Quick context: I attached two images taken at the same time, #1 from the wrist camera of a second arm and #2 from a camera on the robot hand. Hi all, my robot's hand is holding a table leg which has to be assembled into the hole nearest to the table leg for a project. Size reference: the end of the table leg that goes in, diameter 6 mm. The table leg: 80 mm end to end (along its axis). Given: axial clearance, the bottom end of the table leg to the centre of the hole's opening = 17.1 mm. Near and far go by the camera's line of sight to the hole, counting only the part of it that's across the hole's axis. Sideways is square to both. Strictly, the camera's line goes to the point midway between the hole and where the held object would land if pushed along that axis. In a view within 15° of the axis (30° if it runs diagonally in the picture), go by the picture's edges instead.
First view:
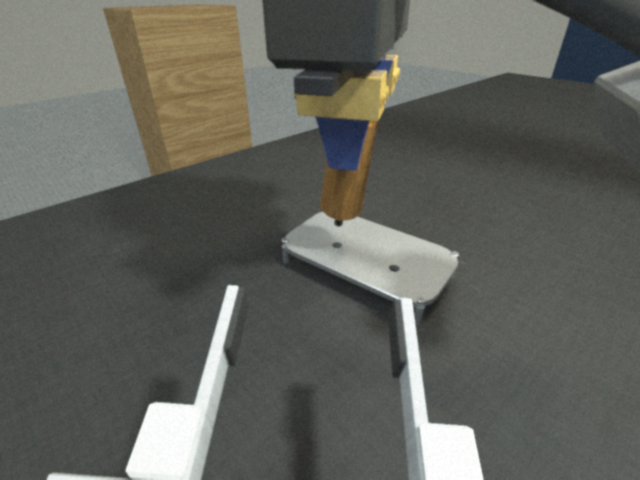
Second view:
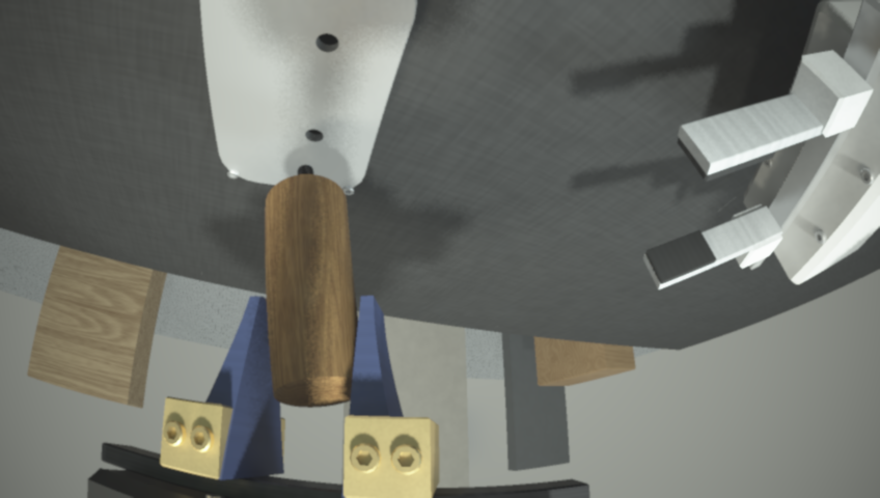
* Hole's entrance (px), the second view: (314, 135)
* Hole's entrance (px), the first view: (337, 245)

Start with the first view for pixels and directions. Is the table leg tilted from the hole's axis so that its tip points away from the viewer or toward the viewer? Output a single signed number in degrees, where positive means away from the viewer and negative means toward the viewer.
15

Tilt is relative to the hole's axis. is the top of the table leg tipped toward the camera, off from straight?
yes
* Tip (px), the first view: (338, 223)
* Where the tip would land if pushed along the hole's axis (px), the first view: (337, 244)
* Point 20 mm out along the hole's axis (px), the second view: (305, 177)
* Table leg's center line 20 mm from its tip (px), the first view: (341, 202)

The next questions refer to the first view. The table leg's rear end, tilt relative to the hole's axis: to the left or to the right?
Right

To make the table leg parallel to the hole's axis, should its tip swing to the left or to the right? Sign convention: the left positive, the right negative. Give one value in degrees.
-6
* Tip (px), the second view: (305, 170)
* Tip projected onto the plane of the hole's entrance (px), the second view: (313, 135)
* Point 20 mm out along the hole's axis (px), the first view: (337, 220)
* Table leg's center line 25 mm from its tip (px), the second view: (306, 222)
